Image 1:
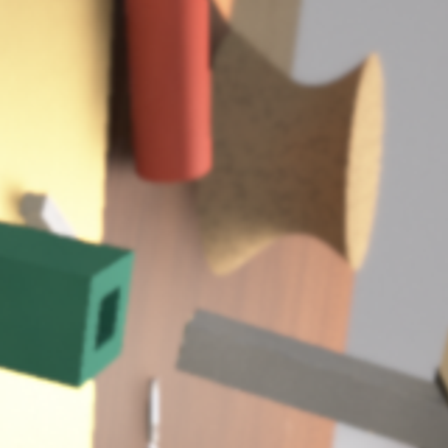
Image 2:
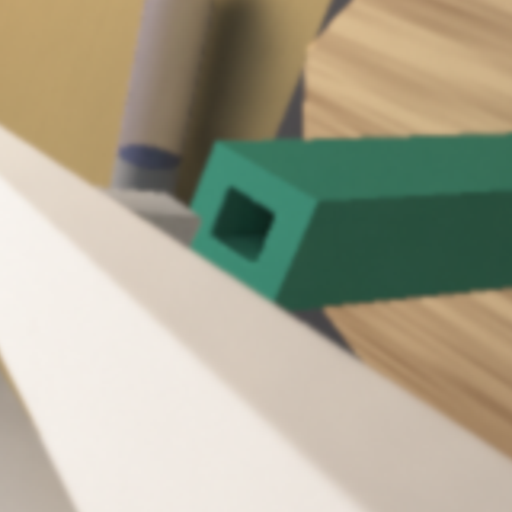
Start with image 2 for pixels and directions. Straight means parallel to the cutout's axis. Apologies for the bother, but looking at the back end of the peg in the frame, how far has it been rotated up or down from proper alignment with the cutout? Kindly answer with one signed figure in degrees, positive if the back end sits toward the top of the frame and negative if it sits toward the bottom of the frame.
+6°
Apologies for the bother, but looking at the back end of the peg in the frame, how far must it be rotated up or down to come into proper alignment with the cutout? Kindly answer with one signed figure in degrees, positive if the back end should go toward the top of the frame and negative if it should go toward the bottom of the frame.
-6°
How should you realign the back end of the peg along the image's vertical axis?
Tilt it down
